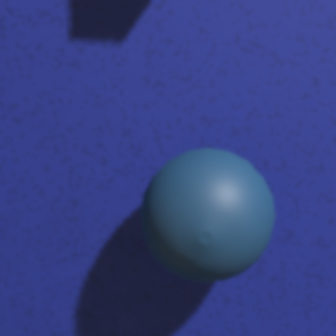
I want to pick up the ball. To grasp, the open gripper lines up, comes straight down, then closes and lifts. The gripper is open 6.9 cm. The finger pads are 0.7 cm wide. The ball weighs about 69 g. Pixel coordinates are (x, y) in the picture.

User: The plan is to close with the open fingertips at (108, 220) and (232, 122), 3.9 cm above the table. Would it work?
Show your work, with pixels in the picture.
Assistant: Way in: clear.
The fingers overlap it by 1.0 cm from their tips.
They meet a corner or a slope.
That's too steep for friction to hold.
Answer: No.
